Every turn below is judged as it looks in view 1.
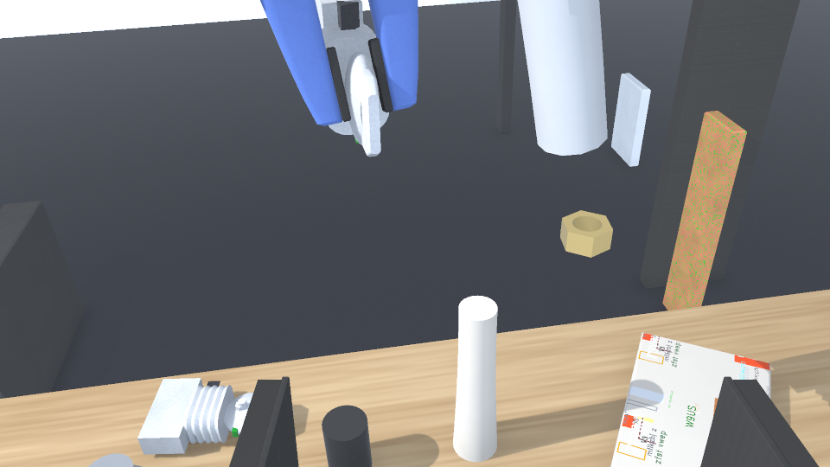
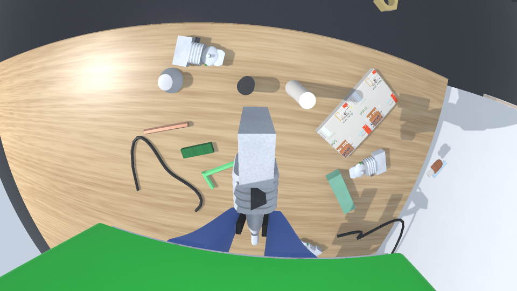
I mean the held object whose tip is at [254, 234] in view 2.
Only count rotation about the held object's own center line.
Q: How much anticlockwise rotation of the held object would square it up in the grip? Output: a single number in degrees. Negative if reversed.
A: 7

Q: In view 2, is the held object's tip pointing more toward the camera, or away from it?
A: Away
